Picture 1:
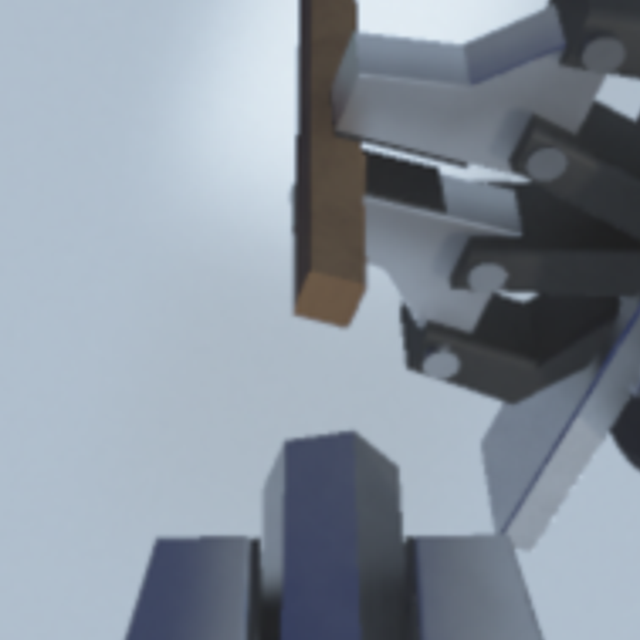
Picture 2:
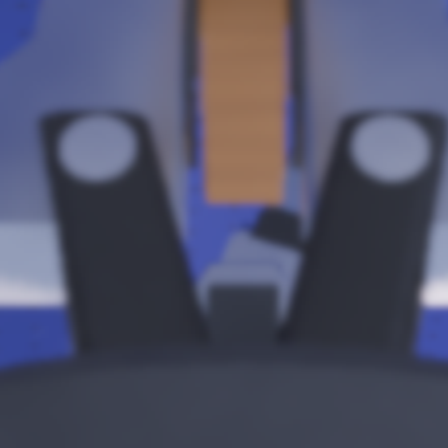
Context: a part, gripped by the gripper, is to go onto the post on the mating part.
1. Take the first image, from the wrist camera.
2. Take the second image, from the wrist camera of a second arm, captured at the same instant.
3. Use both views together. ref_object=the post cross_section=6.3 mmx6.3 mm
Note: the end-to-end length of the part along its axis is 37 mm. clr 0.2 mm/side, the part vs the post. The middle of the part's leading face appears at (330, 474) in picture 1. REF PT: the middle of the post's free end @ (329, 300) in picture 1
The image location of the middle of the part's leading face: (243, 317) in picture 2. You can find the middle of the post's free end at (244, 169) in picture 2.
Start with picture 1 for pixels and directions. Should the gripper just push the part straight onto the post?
Yes. It's lined up and straight, so slide it straight on.
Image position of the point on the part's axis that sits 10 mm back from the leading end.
(332, 555)
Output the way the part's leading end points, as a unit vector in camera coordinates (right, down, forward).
[0.00, -0.68, 0.74]
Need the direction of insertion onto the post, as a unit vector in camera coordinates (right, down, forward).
[0.01, -0.68, 0.74]
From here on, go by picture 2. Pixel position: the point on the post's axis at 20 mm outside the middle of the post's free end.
(244, 289)
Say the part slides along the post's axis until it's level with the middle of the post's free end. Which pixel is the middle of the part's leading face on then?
(243, 169)
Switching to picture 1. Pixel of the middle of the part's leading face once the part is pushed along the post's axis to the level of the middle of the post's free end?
(329, 300)
